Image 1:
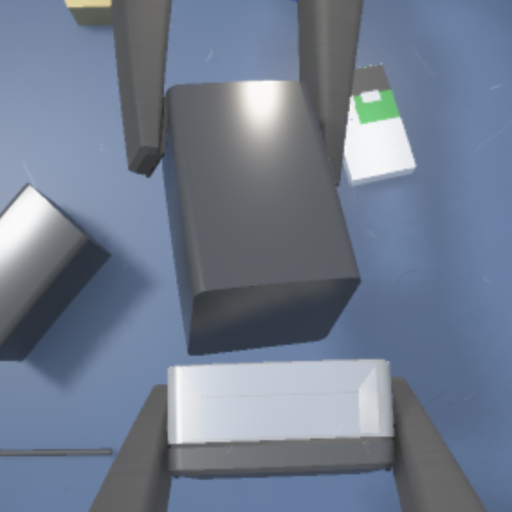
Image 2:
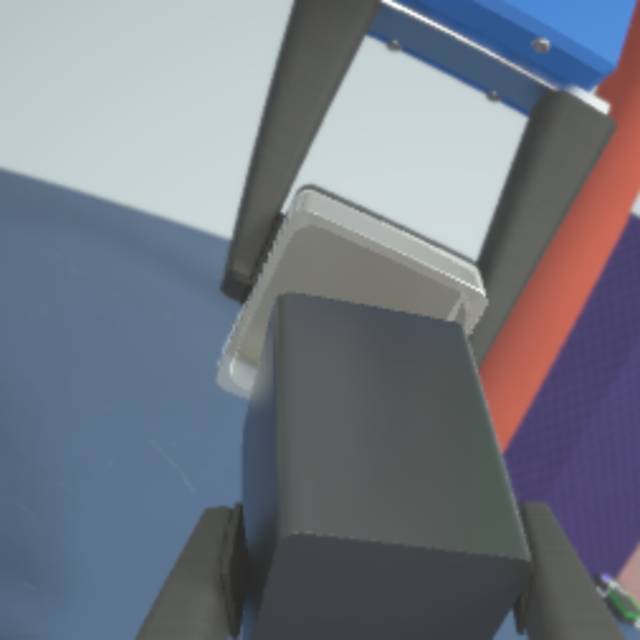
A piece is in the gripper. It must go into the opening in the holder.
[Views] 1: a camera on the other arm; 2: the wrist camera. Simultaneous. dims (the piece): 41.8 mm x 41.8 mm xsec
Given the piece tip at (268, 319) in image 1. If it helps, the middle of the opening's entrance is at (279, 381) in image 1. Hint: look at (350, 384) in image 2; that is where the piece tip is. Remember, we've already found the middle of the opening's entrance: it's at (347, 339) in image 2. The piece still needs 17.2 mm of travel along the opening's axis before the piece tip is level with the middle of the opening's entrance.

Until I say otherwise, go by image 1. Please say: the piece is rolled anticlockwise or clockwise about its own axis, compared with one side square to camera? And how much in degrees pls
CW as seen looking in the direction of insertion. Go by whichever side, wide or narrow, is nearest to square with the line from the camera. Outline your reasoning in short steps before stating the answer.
Across its leading end, its midline runs from (190, 328) to (342, 311)
Square to the camera, that would run from (191, 335) to (345, 304)
So it's rolled about 14° anticlockwise
Answer: 14 degrees anticlockwise
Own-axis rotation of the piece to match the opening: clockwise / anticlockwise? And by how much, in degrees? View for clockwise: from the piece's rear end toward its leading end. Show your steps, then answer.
Across its leading end, its midline runs from (190, 328) to (342, 311)
Matched to the opening, that would run from (190, 334) to (345, 305)
So it's rolled about 11° anticlockwise
Answer: 11 degrees clockwise
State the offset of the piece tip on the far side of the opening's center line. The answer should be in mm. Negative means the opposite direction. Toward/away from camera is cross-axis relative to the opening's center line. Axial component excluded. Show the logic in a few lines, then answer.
Image 1: leading end at (268, 319), opening at (279, 381)
Image 2: leading end at (350, 384), opening at (347, 339)
Let g be the gap along the axis, d the offset away from image 1's camera, and s the offset to the right in image 1
s ≈ -2.3 mm
In image 1 it looks 16.5 mm out along the axis: 0.99 g - 0.17 d = 16.5
In image 2 it looks 9.8 mm out along the axis: 0.41 g + 0.85 d - 0.34 s = 9.8
Solving: g = 17.1 mm, d = 2.4 mm
Answer: 2.4
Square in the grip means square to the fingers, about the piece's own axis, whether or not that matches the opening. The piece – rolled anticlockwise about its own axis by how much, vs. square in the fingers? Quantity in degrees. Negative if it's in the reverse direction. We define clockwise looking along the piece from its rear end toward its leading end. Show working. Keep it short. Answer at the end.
Across its leading end, its midline runs from (190, 328) to (342, 311)
Square in the fingers, that would run from (194, 319) to (334, 320)
So it's rolled about 16° clockwise
Answer: -16
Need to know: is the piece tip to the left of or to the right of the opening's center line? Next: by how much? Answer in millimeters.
2.3 mm left
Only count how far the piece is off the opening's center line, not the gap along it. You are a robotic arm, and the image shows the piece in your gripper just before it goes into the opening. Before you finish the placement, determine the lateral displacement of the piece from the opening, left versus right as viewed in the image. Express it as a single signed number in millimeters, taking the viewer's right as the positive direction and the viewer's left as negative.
-2.3 mm
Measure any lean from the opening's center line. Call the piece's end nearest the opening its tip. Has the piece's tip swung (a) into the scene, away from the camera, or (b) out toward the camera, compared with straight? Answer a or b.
b
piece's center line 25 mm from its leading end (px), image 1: (252, 239)
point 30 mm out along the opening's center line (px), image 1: (276, 270)
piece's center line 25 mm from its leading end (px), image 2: (359, 460)
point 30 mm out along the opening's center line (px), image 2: (343, 398)
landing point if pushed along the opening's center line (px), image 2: (351, 352)
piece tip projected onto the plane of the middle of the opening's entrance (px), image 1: (270, 383)
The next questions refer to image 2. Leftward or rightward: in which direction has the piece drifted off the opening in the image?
Rightward
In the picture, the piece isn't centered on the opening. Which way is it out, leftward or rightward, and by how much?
Rightward, 1.2 mm
